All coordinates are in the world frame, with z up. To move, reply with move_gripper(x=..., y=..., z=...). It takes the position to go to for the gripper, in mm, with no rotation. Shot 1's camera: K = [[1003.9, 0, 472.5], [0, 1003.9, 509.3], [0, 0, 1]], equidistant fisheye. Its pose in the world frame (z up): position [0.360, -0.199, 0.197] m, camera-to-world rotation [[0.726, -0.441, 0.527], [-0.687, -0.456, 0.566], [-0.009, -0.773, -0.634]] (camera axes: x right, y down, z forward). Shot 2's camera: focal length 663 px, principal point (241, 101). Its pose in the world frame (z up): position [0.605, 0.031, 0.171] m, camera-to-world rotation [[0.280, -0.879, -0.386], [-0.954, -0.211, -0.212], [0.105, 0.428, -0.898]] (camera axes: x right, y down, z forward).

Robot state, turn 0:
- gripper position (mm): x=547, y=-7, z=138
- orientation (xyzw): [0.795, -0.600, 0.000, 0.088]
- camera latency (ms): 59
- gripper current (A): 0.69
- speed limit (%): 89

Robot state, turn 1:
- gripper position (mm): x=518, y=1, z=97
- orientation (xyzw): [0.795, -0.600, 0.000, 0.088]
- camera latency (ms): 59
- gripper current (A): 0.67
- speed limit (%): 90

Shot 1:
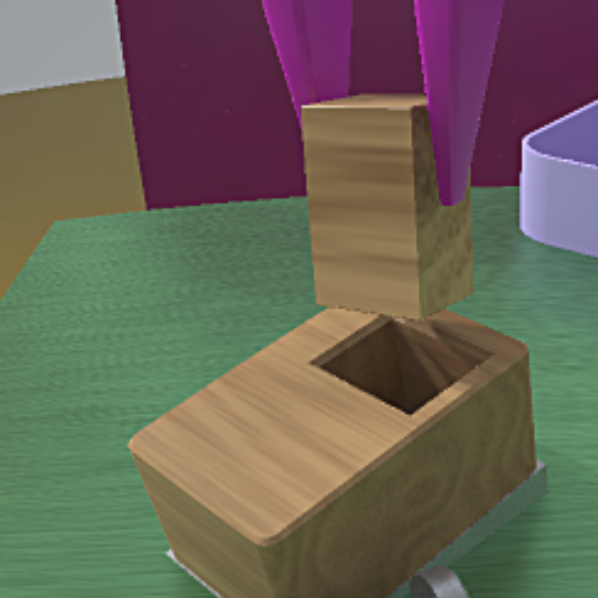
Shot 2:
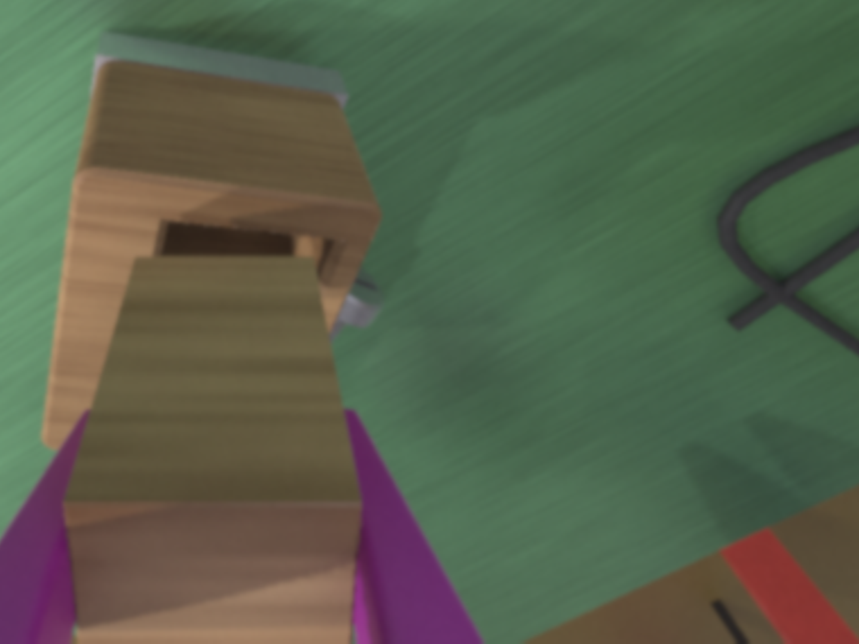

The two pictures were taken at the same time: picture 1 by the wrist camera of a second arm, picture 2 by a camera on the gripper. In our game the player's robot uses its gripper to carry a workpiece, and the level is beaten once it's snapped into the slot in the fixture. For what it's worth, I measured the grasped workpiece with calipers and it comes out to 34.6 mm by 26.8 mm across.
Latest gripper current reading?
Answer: 0.67 A
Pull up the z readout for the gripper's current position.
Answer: 97
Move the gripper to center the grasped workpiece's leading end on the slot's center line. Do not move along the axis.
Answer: move_gripper(x=512, y=-5, z=96)
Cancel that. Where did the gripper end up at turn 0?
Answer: x=547, y=-7, z=138
